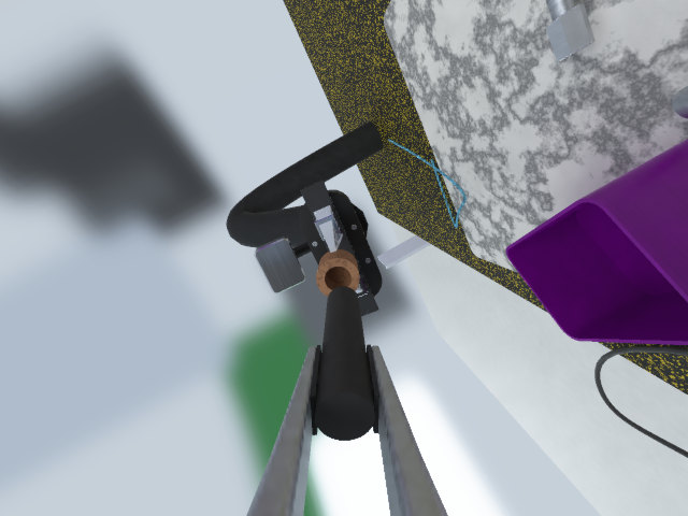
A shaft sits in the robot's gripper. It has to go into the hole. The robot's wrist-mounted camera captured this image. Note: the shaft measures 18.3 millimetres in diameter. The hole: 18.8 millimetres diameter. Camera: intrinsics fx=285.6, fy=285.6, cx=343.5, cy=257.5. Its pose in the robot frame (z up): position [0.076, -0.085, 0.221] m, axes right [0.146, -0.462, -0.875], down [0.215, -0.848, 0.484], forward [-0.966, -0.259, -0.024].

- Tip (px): [343, 300]
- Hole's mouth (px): [337, 279]
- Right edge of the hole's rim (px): [351, 279]
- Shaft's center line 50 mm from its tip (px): [344, 353]
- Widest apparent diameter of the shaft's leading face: 32 px
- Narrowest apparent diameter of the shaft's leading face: 29 px
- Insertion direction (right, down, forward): [-0.01, -0.29, 0.96]
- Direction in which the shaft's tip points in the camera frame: [-0.01, -0.29, 0.96]
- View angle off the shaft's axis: 25°
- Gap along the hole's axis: 36 mm
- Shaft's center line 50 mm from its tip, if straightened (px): [344, 353]
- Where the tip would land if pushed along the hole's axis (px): [342, 278]
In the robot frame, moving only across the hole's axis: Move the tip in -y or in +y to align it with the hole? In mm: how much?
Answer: +y, 1 mm
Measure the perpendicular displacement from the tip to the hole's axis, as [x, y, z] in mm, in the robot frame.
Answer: [-0.5, 1.3, 3.1]
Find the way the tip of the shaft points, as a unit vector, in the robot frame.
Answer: [-0.99, 0.00, -0.15]
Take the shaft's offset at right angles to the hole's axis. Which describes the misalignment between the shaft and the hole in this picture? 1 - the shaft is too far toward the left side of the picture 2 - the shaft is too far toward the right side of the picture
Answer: 2
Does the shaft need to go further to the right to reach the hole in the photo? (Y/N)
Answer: N
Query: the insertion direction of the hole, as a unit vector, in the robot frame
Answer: [-0.99, 0.00, -0.15]
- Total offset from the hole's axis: 3 mm
